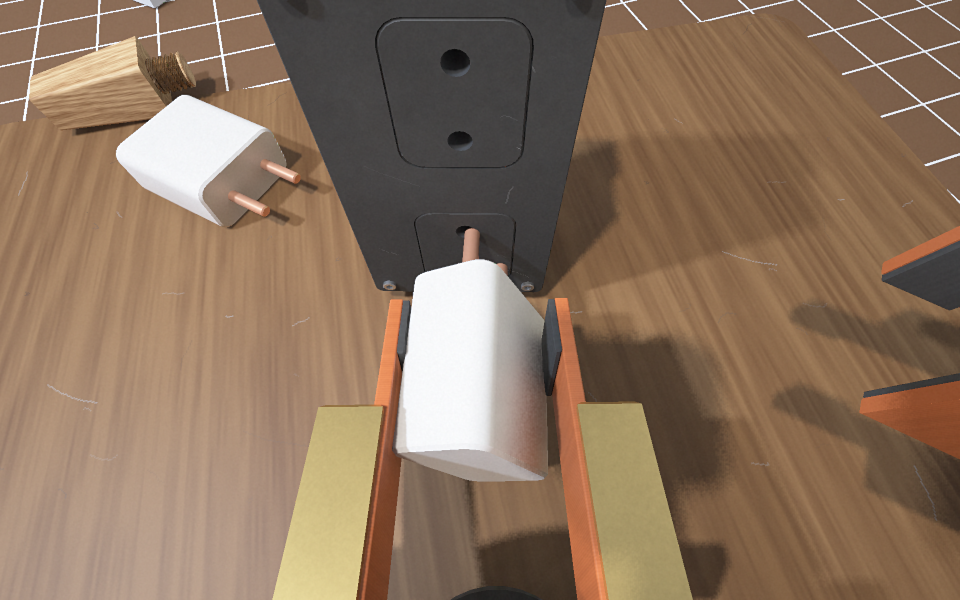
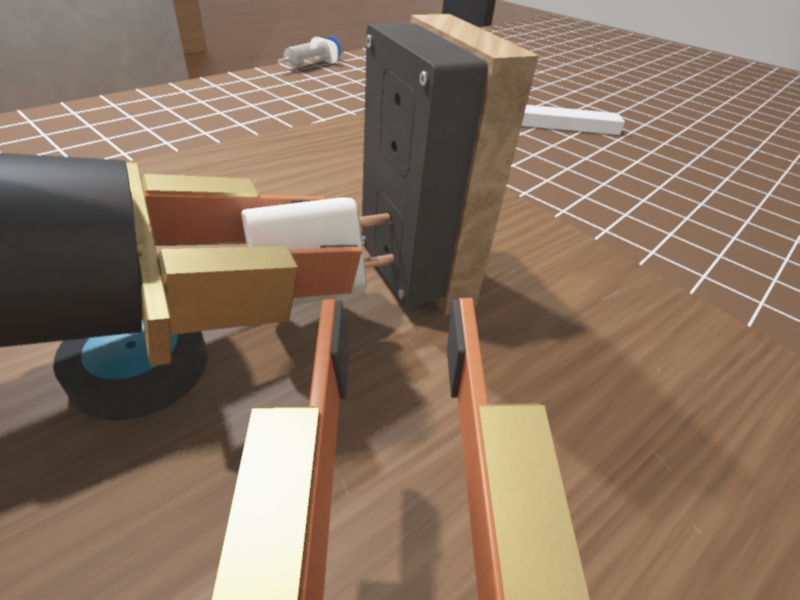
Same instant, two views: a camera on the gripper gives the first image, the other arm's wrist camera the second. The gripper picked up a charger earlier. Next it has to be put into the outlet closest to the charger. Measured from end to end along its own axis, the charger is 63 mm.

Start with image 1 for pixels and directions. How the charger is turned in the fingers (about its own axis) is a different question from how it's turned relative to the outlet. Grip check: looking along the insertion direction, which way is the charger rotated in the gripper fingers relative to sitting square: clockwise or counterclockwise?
Counterclockwise
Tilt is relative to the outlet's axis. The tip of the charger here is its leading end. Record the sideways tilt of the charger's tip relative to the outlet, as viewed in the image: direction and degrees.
Right, 2°
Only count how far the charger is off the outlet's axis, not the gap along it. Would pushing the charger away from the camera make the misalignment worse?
No
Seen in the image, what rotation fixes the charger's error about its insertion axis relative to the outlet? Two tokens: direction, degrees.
clockwise 27
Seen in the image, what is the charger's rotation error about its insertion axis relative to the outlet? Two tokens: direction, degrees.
anticlockwise 27
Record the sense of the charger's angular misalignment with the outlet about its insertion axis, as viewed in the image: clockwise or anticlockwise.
anticlockwise
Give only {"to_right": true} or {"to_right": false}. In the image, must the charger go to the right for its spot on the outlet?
{"to_right": false}
